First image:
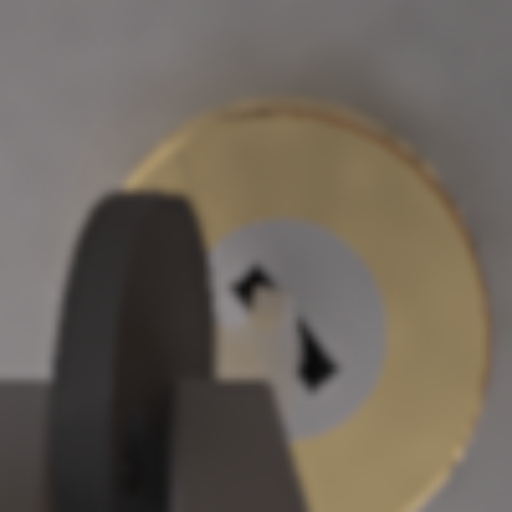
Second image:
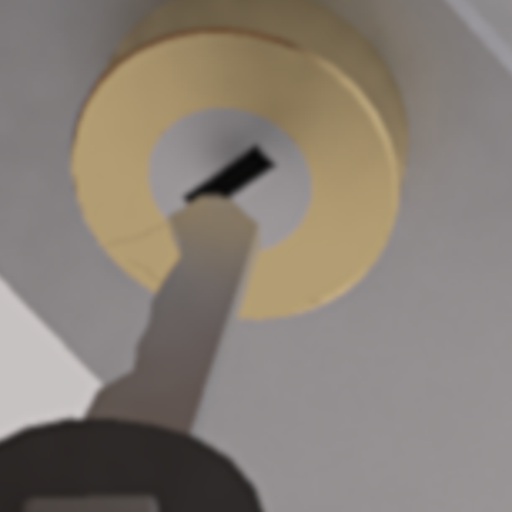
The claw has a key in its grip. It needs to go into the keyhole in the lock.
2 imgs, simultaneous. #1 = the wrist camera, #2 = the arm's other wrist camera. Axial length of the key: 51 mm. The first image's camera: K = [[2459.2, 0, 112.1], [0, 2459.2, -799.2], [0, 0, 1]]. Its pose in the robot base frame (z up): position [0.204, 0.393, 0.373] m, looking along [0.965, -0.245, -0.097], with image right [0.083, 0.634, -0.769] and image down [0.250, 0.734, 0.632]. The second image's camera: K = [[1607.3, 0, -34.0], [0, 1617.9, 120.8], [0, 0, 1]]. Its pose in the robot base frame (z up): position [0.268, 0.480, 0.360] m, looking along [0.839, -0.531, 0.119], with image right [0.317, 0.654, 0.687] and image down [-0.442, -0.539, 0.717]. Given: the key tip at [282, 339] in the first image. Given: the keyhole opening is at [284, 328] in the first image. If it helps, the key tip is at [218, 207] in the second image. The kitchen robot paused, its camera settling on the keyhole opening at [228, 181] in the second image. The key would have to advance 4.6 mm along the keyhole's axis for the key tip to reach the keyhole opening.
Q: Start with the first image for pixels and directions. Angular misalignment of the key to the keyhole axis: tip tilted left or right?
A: right
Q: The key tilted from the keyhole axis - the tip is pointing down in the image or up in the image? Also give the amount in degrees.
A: down, 3 deg
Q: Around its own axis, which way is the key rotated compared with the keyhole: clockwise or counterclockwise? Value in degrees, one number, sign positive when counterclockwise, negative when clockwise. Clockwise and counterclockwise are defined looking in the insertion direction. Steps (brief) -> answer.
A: Across its tip, its midline runs from [282, 319] to [282, 360]
Matched to the keyhole, that would run from [270, 323] to [294, 356]
So it's rolled about 40° clockwise
Answer: -40
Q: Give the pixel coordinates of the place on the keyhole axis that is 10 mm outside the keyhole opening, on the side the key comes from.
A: [282, 356]
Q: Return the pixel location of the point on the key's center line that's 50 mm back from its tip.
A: [82, 465]
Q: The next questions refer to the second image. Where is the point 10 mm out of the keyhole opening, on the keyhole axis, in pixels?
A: [207, 238]
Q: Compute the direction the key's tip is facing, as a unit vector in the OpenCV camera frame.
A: [0.34, -0.60, 0.72]
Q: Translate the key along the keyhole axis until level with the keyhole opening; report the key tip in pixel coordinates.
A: [227, 182]
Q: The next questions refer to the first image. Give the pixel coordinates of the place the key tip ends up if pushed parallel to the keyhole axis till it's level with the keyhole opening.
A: [283, 327]
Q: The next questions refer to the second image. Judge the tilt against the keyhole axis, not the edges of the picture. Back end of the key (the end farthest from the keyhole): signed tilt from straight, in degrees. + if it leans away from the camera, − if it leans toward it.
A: 11°
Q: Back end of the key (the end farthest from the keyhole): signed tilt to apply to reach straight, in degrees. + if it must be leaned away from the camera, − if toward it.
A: -11°
